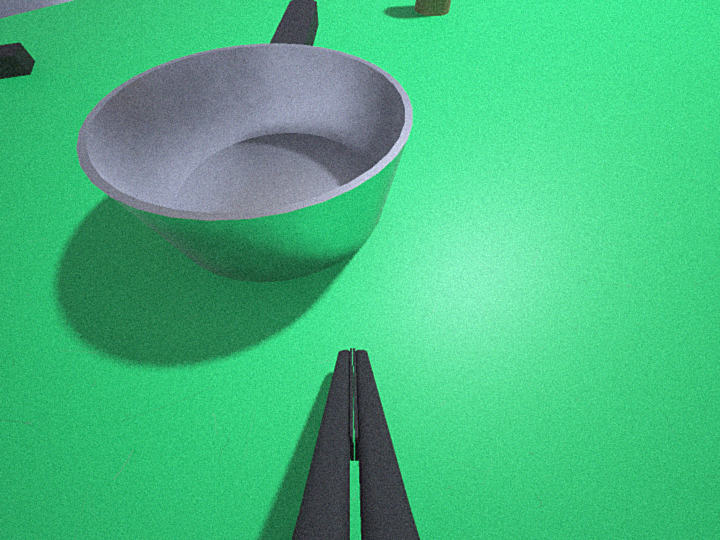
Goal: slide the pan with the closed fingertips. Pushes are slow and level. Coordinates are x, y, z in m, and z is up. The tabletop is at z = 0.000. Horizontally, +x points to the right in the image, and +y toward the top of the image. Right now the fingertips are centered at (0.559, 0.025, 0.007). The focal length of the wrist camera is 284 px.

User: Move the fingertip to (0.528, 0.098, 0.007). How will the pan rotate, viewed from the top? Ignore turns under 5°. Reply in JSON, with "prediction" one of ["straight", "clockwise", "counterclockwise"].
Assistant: {"prediction": "straight"}
